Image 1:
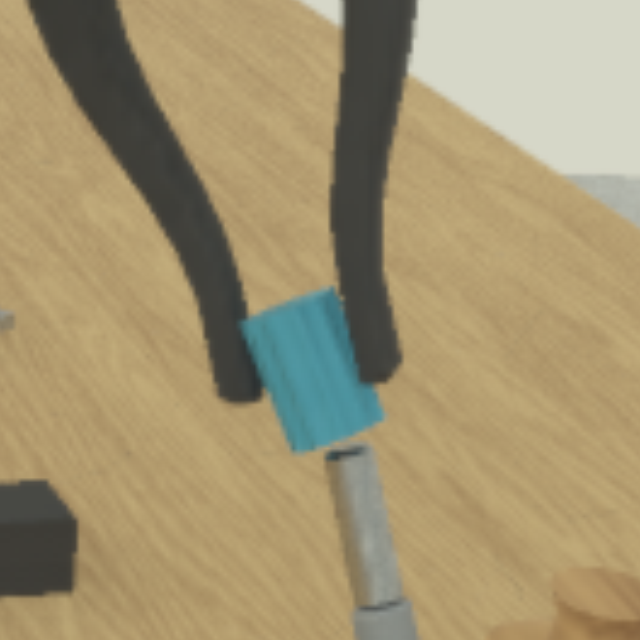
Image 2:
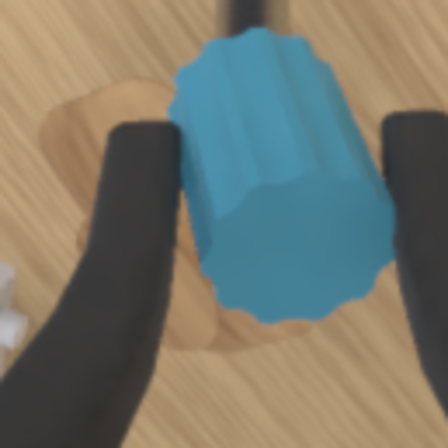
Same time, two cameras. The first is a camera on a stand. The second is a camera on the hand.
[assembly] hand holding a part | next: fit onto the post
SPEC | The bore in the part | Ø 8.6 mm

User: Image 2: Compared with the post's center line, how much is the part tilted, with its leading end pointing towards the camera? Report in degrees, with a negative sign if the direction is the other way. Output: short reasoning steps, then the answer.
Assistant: If it were straight, the part would be seen about 34° from end-on
It's seen about 34° from end-on
Its back end leans 34 - 34 = 0°
Answer: 0

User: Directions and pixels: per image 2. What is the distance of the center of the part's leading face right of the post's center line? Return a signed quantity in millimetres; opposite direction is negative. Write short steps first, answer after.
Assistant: Leading end at (252, 101), post at (251, 104)
Gap along the axis ≈ 2.5 mm
Pushed straight on, it lands at (252, 86)
Its miss has a component of 0.5 px right
Scale that way ≈ 10.42 px/mm
Offset = 0.5 / 10.42 = 0.0 mm
Answer: 0.0

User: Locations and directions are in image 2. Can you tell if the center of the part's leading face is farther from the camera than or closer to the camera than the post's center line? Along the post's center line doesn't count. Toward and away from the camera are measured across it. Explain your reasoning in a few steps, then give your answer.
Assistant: Image 2: leading end at (252, 101), post at (251, 104)
Image 1: leading end at (339, 434), post at (347, 446)
Let g be the gap along the axis, d the offset away from image 2's camera, and s the offset to the right in image 2
s ≈ 0.0 mm
In image 2 it looks -0.4 mm out along the axis: 0.55 g + 0.83 d = -0.4
In image 1 it looks 2.1 mm out along the axis: 0.98 g + 0.17 d + 0.07 s = 2.1
Solving: g = 2.5 mm, d = -2.1 mm
Answer: Closer

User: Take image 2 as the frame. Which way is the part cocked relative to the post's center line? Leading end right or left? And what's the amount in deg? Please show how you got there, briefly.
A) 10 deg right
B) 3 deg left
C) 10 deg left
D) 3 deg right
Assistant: Leading end at (252, 101)
20 mm back along its center line: (295, 230)
If it were straight, that would be at (251, 235)
The difference has a component of 43.9 px right
At about 12.5 px/mm, that's 43.9 / 12.5 = 3.5 mm
Its back end leans asin(3.5 / 20) = 10° that way, so its leading end points left
Answer: C
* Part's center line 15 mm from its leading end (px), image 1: (305, 349)
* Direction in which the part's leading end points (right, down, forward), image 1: [0.34, 0.93, 0.12]
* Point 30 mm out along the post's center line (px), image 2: (249, 316)
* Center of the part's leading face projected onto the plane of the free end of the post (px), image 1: (342, 449)

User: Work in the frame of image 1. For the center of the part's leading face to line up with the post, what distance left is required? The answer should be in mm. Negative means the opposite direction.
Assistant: -0.8

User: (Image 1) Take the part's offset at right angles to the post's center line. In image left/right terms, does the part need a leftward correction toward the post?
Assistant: No
